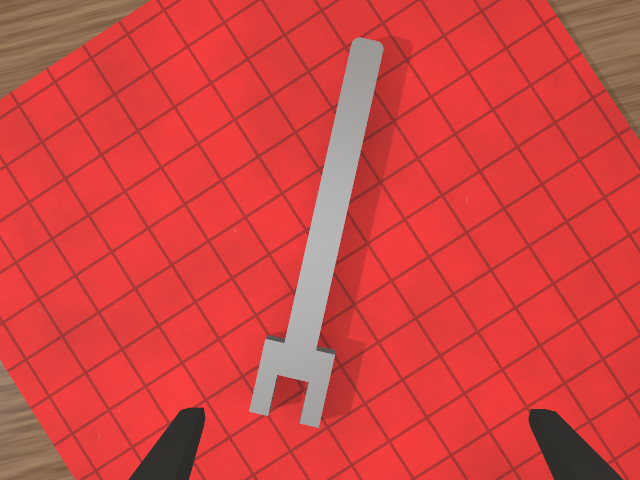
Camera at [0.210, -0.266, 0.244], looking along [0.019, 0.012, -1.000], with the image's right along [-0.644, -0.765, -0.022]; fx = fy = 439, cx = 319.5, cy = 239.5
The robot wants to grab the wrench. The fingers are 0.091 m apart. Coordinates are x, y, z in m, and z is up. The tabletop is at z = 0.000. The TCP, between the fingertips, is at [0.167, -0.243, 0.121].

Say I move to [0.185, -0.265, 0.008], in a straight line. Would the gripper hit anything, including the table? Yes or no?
No
